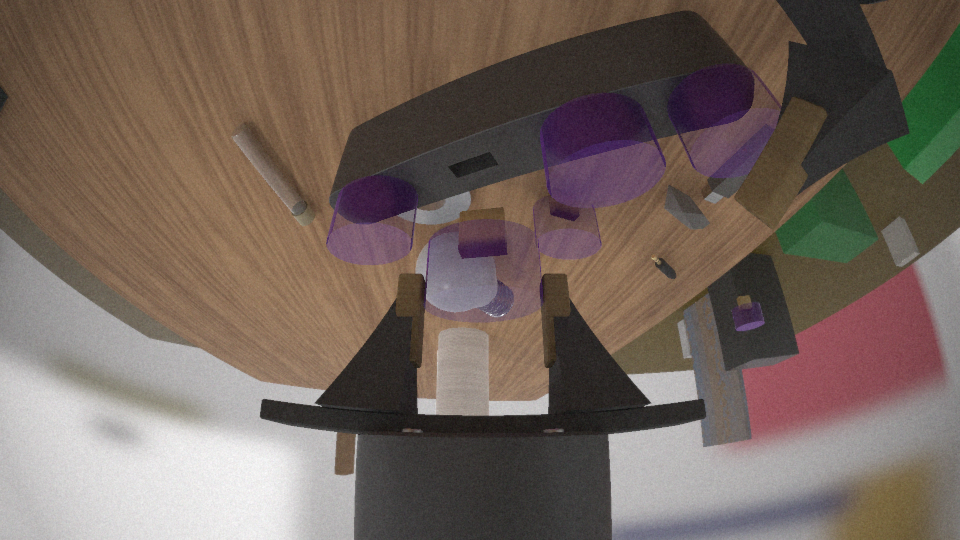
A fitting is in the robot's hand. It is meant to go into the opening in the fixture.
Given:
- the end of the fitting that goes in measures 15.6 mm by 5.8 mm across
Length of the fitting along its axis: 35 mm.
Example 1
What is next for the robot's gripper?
Roll the fitting 16° anticlockwise, as seen from its rear end. Shift the fitting 4 mm to the left and 8 mm toward the viewer. Then slide it straight in.
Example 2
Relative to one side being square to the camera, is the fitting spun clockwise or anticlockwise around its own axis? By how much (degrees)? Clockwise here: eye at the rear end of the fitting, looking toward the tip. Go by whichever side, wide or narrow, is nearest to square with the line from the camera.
Anticlockwise, 9°
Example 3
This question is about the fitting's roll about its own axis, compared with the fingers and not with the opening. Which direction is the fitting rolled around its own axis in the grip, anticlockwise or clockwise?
Anticlockwise
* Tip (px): [482, 213]
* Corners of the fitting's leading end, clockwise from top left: [460, 211], [502, 207], [504, 216], [464, 220]
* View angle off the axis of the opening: 46°
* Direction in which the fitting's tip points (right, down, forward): [0.00, -0.88, 0.48]
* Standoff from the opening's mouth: 16 mm
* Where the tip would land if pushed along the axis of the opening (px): [482, 179]
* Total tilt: 0°
